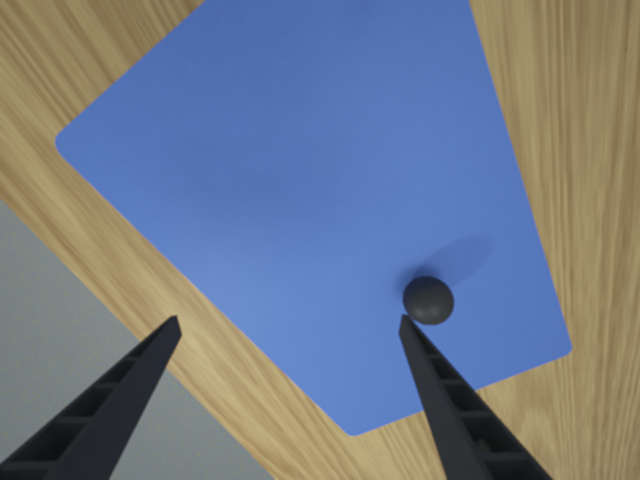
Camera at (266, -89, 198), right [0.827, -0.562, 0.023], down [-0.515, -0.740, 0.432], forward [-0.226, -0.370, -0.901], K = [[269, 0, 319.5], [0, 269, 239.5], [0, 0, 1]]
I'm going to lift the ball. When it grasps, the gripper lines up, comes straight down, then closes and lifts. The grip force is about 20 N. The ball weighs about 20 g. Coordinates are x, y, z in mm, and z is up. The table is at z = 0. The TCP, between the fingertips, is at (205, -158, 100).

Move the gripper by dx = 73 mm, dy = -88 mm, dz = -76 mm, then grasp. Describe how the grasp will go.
It slips out as the fingers close.
